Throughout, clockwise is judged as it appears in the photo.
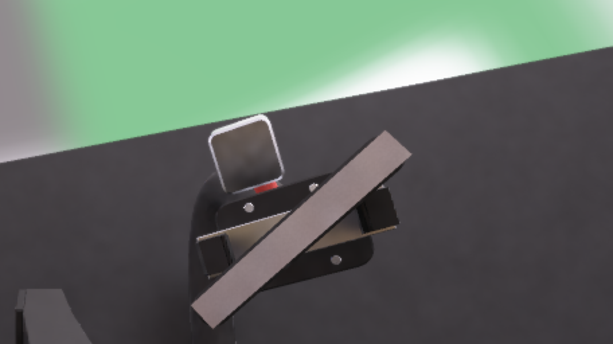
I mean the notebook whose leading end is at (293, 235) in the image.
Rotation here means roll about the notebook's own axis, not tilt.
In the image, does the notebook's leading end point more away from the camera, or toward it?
Toward
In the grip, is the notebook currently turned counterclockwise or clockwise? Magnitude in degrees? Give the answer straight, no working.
Counterclockwise, 27°
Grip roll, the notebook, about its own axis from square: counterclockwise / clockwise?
Counterclockwise
